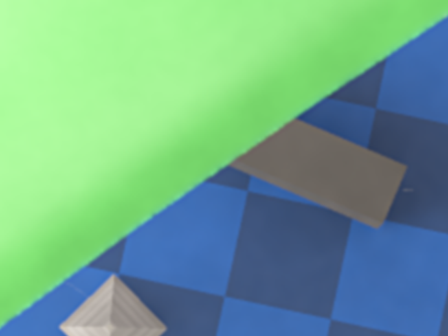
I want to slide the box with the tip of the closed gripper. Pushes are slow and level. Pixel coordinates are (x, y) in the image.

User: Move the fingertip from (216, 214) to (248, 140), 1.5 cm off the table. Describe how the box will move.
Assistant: It slides, and turns clockwise by about 20° (seen from above).
